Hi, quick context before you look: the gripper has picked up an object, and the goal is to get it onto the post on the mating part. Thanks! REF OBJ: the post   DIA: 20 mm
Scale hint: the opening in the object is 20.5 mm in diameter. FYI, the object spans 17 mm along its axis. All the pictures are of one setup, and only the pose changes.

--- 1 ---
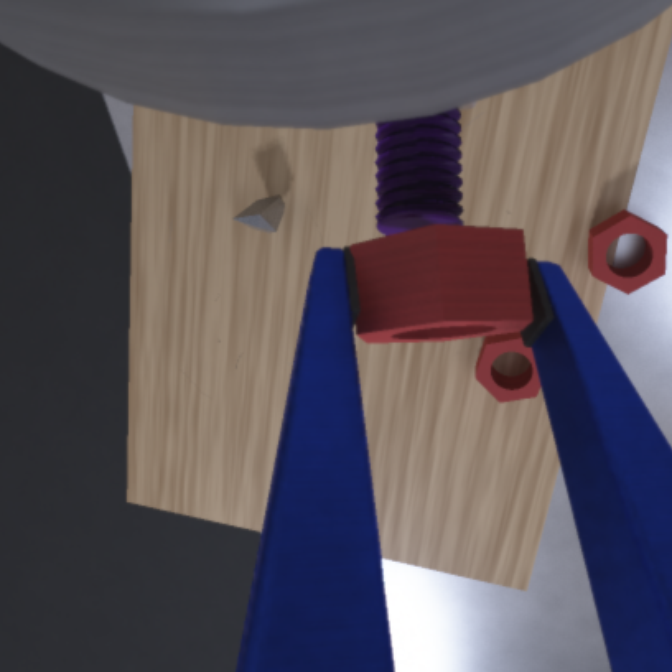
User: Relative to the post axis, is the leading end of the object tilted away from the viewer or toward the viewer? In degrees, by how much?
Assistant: Toward, 1 deg
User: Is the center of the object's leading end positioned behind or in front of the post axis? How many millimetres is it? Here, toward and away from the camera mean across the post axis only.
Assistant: In front, 15 mm

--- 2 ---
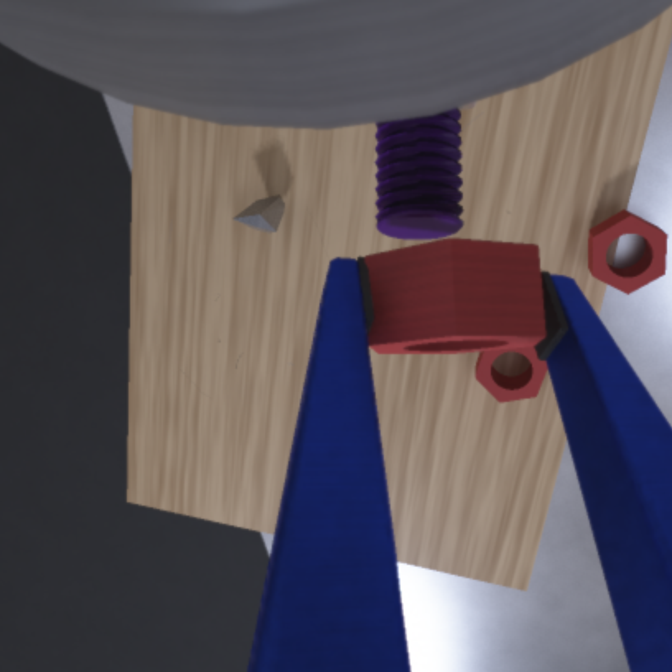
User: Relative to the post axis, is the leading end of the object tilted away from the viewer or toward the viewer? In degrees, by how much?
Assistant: Toward, 1 deg
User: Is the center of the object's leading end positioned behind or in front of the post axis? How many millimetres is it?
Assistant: In front, 14 mm

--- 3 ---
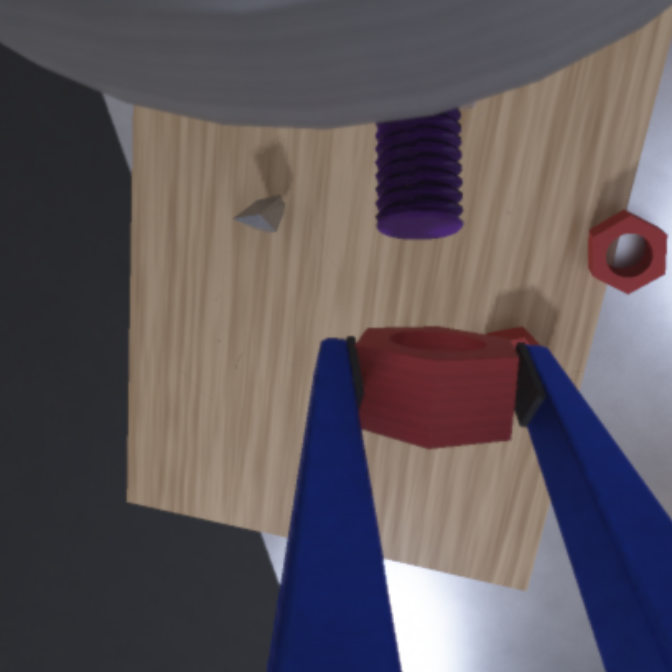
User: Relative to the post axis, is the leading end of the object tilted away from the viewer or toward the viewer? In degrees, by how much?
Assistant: Toward, 18 deg
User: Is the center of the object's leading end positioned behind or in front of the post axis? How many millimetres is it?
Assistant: In front, 5 mm

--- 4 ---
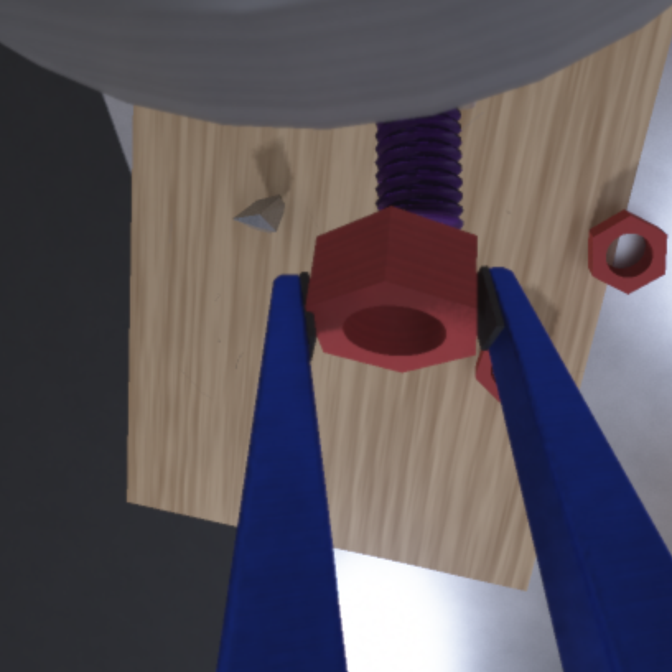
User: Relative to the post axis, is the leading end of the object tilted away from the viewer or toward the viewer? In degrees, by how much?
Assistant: Away, 21 deg
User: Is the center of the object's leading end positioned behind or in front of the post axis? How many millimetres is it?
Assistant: In front, 7 mm

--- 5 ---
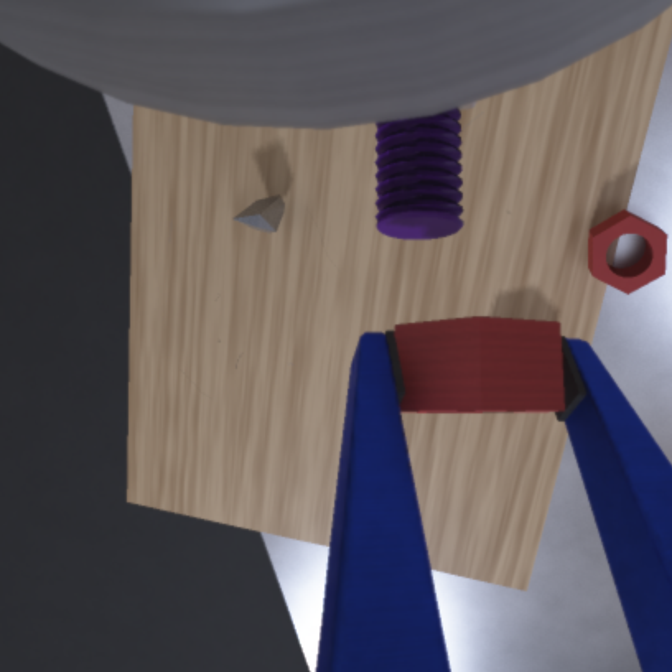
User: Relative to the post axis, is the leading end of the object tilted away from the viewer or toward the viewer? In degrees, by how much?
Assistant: 0 deg
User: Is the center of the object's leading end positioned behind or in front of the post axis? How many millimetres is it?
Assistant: In front, 5 mm
